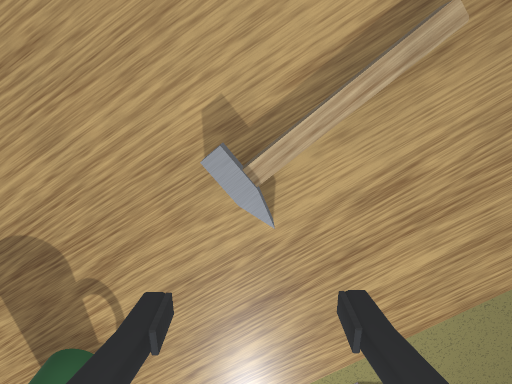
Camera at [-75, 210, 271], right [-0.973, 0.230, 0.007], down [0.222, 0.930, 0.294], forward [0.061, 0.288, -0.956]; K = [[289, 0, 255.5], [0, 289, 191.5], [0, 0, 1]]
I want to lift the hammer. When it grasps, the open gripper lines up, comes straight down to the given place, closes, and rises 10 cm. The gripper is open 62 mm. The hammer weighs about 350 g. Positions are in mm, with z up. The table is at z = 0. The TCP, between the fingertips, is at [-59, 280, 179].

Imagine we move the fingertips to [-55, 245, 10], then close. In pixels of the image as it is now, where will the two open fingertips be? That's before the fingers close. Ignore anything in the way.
[207, 148] and [275, 147]

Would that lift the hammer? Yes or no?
No

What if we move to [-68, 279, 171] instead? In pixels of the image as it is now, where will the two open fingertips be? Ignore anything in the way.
[199, 283] and [353, 282]

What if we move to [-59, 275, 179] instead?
[169, 292] and [335, 290]

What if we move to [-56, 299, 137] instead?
[199, 281] and [315, 280]

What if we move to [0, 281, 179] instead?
[30, 334] and [188, 332]
